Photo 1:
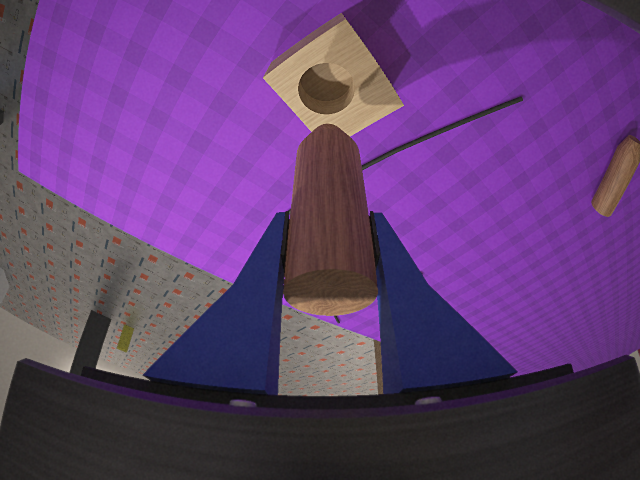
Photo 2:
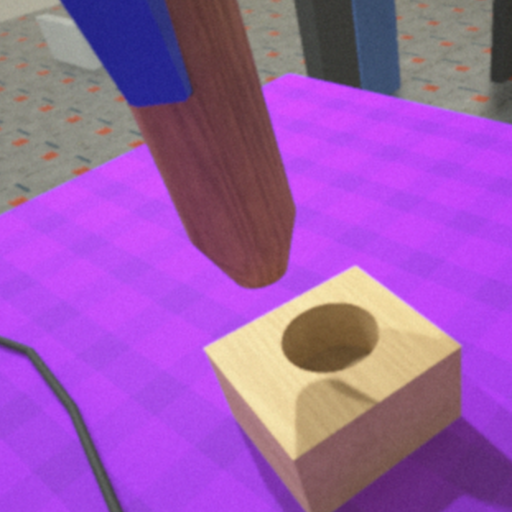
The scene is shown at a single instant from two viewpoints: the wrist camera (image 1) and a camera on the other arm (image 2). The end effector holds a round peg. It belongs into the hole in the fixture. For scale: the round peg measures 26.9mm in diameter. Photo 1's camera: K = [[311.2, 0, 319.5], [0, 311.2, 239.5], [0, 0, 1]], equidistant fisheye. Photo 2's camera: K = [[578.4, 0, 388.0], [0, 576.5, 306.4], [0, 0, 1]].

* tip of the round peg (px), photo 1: (327, 137)
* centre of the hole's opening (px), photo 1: (326, 89)
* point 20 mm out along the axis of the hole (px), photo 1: (327, 103)
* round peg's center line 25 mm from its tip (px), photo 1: (328, 169)
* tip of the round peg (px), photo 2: (261, 271)
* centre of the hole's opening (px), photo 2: (330, 335)
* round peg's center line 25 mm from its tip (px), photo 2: (231, 189)
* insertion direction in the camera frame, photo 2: [0.08, 0.74, 0.67]
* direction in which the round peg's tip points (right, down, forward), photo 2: [0.13, 0.73, 0.67]
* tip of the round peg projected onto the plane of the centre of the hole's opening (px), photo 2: (281, 340)
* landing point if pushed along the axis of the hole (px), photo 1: (326, 114)
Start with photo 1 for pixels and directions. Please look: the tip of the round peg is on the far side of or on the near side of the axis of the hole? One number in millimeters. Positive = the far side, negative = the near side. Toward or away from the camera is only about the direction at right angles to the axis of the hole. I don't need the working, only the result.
14
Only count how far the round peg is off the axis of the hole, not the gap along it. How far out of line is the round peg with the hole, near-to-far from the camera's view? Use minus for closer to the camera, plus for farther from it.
+14 mm
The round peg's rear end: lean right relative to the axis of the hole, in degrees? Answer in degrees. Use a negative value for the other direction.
0
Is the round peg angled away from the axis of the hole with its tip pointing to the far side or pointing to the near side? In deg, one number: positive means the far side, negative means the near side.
-3
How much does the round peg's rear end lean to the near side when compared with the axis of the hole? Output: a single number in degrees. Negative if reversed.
-3
